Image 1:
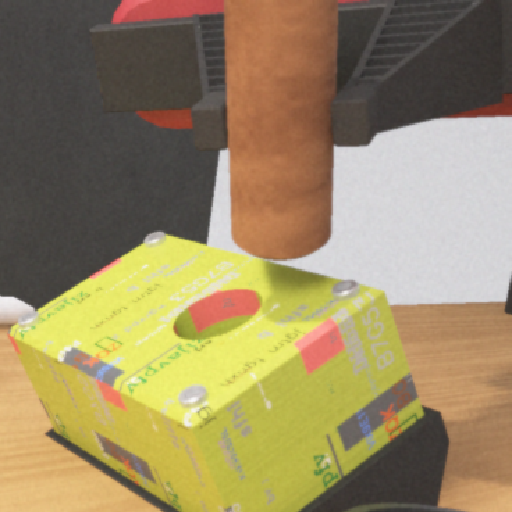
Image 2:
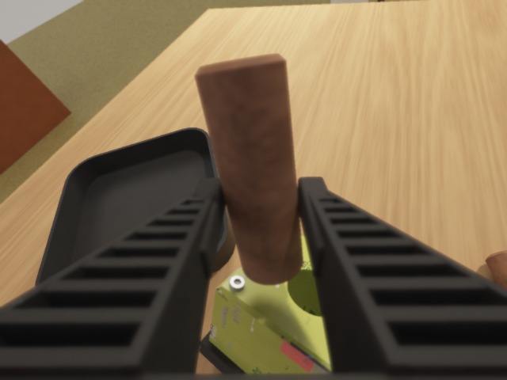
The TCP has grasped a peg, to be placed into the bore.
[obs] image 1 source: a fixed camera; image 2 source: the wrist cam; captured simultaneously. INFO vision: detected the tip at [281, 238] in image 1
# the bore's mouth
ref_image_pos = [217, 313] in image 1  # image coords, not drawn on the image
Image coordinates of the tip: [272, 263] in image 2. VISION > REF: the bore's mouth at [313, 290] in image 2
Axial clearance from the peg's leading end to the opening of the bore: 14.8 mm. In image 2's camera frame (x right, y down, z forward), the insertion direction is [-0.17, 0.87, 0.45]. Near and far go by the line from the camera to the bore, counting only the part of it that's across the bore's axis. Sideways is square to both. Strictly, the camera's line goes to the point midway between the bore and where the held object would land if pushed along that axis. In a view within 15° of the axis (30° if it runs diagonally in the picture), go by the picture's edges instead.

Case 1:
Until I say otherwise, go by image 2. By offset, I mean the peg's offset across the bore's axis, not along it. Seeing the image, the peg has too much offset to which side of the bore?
The left

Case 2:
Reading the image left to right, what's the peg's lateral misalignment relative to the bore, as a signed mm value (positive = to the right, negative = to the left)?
-17.1 mm

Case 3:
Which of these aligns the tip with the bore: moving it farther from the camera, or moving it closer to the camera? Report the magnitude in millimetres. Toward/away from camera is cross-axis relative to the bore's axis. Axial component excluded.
10.3 mm farther

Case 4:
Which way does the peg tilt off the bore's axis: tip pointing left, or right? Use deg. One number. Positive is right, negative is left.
17
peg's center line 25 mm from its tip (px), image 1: [280, 132]
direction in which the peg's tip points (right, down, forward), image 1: [0.11, 0.81, 0.57]
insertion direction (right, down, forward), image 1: [0.38, 0.83, 0.41]
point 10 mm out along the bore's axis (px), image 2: [321, 272]
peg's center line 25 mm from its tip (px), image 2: [262, 201]
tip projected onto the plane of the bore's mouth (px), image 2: [264, 291]
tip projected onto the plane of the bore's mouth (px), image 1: [301, 296]
